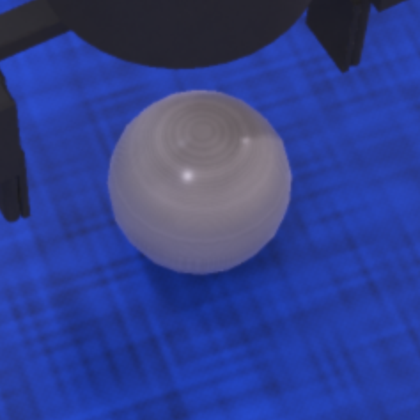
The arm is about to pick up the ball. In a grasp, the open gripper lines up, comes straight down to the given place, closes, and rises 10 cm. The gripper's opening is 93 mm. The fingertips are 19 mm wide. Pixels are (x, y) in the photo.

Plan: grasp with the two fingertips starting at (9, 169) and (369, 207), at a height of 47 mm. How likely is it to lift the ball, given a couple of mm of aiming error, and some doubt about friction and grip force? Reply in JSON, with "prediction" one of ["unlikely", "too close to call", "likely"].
{"prediction": "unlikely"}
